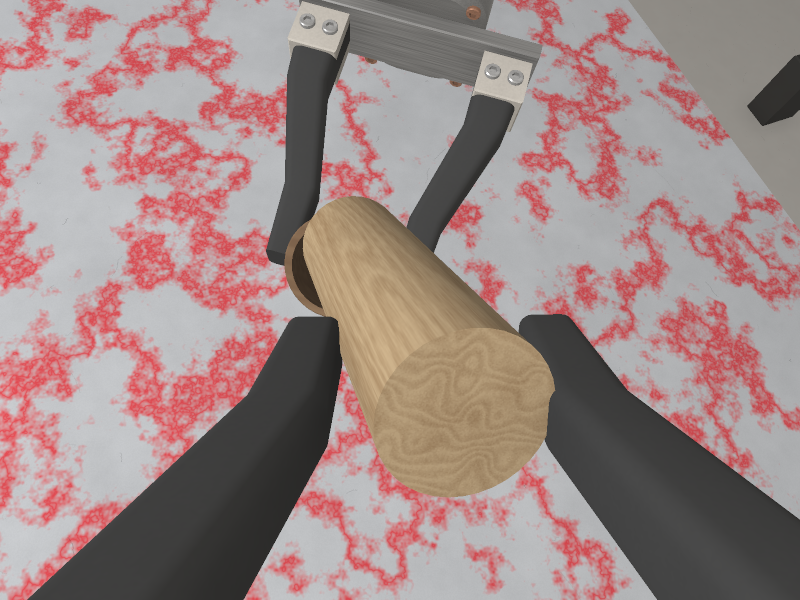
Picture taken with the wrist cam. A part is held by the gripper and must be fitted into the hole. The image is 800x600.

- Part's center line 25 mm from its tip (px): [372, 274]
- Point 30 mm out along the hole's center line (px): [315, 291]
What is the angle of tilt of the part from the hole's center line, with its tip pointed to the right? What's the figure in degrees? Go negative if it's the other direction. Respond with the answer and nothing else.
-18.4
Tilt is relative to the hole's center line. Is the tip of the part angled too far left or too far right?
Too far left
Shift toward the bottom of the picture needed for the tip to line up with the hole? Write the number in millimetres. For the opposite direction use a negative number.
9
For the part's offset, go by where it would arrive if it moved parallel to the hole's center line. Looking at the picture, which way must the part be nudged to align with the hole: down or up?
Down
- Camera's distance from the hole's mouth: 18.3 cm
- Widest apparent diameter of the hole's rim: 92 px
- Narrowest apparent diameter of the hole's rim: 88 px
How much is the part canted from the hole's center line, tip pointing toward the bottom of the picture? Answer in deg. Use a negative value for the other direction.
-6.3
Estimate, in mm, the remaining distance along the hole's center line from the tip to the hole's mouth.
Hard to tell when looking along the axis: probably 5 to 24 mm. A look from the side would help.
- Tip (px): [352, 245]
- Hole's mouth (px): [336, 267]
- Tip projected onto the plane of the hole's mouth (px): [360, 237]
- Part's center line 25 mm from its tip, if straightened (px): [335, 263]
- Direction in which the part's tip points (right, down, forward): [-0.23, -0.34, 0.91]
